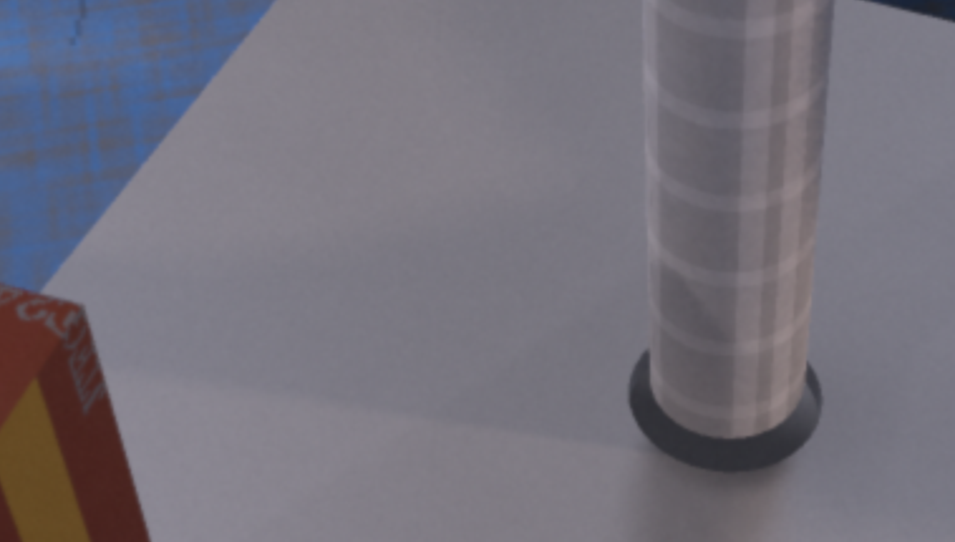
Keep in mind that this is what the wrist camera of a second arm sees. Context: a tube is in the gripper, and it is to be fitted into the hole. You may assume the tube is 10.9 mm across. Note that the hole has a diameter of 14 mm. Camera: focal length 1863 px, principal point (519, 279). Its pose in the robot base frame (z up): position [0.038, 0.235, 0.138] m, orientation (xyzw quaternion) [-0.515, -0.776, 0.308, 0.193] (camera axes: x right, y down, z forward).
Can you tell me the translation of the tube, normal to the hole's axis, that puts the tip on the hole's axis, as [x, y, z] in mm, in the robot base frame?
[-0.8, -0.2, 0.0]

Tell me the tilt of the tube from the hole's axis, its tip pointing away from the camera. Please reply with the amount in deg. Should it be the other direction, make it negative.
1

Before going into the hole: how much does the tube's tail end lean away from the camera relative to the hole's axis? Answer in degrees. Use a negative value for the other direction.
-1

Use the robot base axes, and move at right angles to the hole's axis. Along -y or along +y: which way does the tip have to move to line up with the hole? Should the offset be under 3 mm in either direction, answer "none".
none

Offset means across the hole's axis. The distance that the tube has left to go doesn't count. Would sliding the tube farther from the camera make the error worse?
No

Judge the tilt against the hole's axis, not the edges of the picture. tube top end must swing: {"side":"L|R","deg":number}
{"side":"R","deg":3}

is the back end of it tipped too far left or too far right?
left

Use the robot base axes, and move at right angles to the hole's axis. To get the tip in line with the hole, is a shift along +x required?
no

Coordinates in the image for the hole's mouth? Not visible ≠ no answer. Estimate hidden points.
(725, 394)

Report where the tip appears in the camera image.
(727, 376)

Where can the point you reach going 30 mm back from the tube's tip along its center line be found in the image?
(736, 58)

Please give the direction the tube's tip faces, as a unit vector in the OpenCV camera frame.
[0.06, 0.66, 0.75]

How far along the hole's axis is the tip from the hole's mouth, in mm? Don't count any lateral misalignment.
3.1 mm

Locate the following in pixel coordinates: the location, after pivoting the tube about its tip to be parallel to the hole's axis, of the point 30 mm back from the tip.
(759, 51)

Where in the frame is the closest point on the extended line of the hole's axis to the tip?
(727, 367)

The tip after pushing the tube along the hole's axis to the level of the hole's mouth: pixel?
(724, 403)
